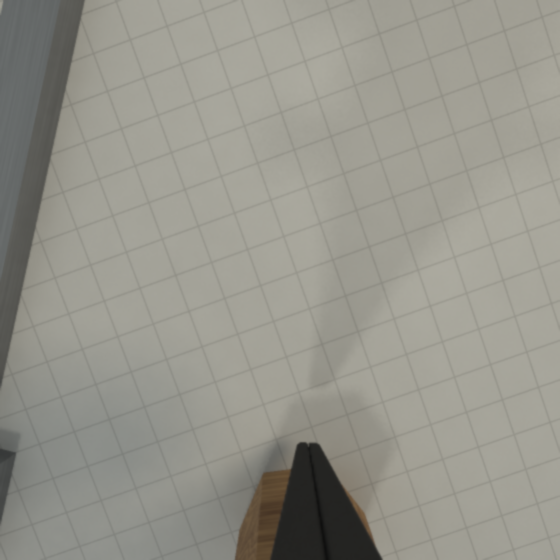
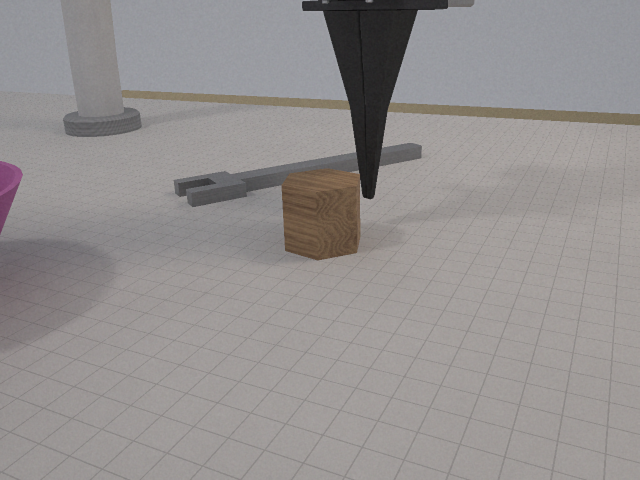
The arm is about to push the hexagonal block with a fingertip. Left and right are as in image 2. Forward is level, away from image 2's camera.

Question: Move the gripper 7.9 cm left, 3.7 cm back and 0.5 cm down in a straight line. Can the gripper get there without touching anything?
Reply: No
